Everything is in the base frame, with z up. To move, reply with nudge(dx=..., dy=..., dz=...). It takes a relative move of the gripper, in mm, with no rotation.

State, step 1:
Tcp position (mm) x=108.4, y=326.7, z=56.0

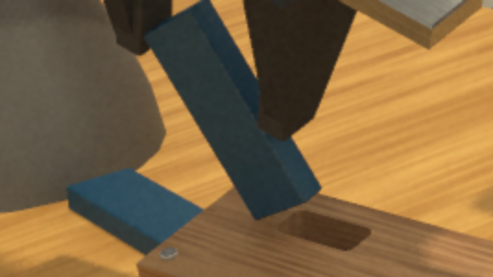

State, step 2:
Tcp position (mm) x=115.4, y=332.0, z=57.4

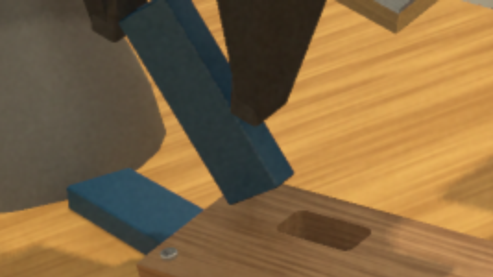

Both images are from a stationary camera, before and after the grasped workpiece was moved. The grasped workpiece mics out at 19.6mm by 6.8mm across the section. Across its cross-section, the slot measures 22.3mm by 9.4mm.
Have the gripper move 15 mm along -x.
nudge(dx=-15.0, dy=0.0, dz=0.0)
